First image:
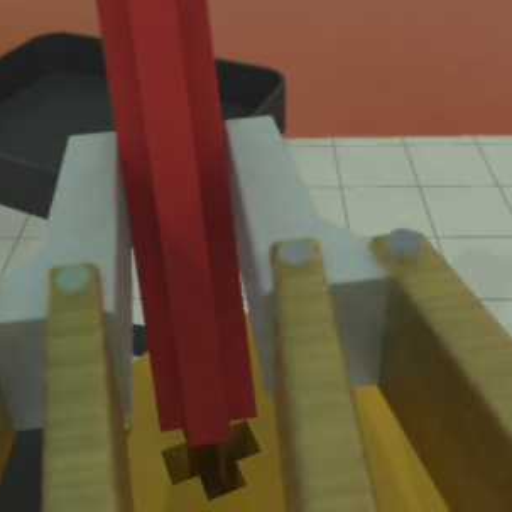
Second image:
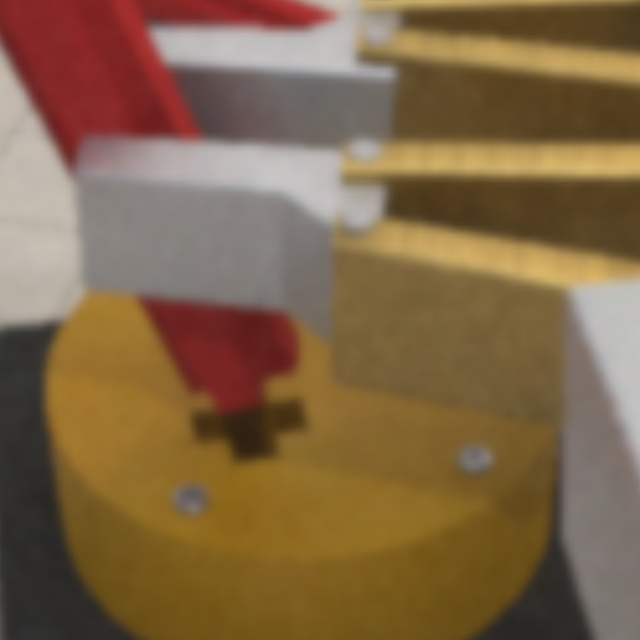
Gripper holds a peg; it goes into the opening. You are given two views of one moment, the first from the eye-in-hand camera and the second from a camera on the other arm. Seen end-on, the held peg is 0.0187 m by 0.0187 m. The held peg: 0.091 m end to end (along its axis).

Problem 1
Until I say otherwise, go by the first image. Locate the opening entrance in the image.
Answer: (210, 451)
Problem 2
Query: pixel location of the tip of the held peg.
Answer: (207, 412)
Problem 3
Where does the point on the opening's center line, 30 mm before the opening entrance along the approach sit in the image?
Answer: (202, 348)
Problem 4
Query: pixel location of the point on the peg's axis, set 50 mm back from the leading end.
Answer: (174, 168)
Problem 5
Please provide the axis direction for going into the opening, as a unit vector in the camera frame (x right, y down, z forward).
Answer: [0.05, 0.87, 0.49]
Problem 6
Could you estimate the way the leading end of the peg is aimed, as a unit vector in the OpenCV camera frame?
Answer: [0.12, 0.98, 0.18]
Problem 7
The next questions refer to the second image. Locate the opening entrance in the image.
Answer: (248, 420)
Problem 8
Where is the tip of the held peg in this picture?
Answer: (245, 367)
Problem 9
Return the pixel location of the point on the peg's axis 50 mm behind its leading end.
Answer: (124, 134)
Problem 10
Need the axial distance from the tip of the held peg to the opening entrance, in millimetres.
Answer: 12.0 mm
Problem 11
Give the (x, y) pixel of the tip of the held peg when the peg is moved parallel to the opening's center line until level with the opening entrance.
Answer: (248, 420)
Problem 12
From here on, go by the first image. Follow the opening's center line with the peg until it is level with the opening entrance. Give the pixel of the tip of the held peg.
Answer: (210, 451)
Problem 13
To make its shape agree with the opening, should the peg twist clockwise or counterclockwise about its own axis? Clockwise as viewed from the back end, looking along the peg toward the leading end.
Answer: counterclockwise
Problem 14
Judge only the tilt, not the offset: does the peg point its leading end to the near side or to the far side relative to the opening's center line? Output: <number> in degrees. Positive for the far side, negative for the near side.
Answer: -19
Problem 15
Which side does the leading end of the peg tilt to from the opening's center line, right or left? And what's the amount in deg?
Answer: right, 3°
